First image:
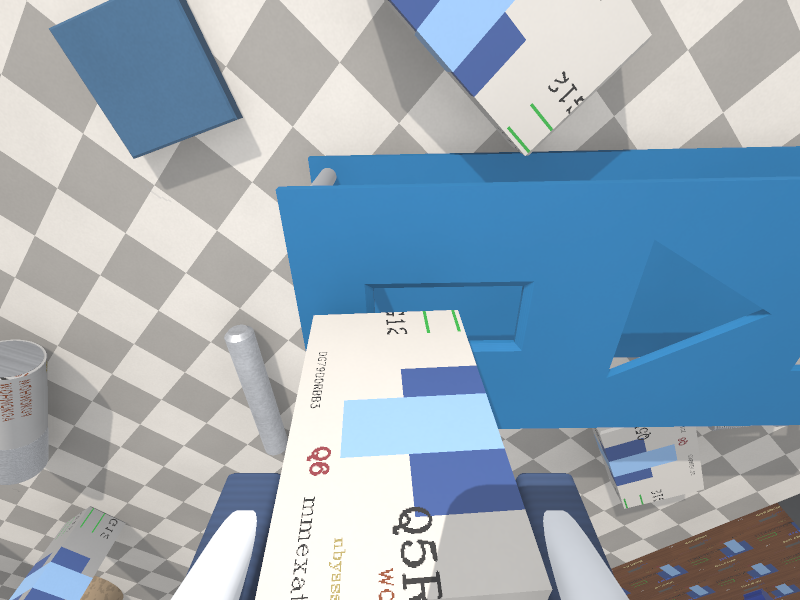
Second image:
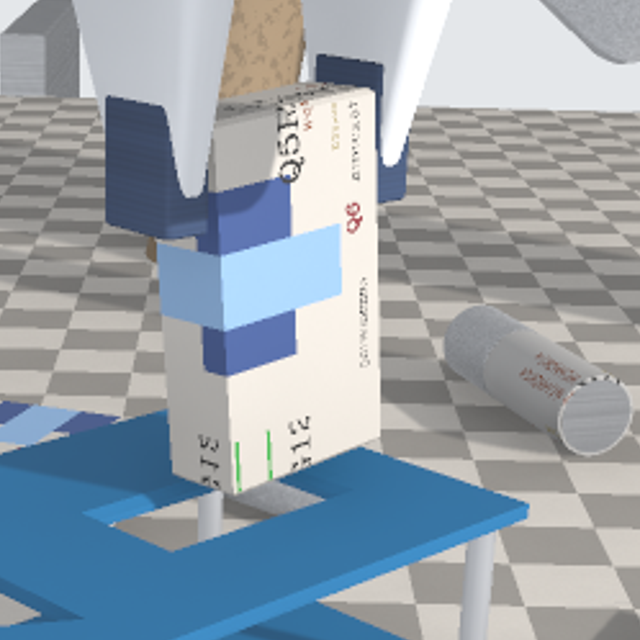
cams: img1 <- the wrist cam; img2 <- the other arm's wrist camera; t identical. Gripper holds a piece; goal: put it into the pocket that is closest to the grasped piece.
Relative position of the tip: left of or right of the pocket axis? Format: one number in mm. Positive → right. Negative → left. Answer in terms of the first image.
-16.4
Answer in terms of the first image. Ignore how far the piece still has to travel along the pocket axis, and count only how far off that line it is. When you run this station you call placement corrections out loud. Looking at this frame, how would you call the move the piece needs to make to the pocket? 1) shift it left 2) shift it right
2
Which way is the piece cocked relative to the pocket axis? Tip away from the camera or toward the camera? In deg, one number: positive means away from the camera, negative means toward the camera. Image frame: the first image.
-2.4
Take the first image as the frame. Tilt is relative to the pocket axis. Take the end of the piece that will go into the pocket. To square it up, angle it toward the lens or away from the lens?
Away from the lens
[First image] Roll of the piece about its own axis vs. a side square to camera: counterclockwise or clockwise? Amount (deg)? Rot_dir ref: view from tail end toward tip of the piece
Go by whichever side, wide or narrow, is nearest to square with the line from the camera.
Clockwise, 1.8 degrees
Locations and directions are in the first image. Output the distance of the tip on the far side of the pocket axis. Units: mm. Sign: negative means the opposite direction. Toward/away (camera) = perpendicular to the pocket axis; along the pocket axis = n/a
1.3
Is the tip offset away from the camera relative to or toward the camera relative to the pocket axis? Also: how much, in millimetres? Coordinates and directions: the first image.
Away, 1.3 mm
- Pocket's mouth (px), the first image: [447, 319]
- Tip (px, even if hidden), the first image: [386, 334]
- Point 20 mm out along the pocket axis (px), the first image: [456, 369]
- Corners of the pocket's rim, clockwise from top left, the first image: [372, 290], [525, 288], [515, 345], [376, 347]
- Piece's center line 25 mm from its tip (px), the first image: [391, 408]
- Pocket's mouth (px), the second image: [220, 501]
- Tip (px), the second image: [278, 458]
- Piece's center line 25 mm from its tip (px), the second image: [272, 321]
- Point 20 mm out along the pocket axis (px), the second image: [223, 388]
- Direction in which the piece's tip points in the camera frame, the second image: [0.05, 0.91, 0.42]
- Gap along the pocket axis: 3.4 mm
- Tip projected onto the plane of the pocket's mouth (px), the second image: [278, 476]
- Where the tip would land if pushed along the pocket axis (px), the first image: [387, 327]
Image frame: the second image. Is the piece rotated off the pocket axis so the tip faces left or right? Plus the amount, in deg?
Right, 4.3 degrees
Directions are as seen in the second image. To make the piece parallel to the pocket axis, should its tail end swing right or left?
Right
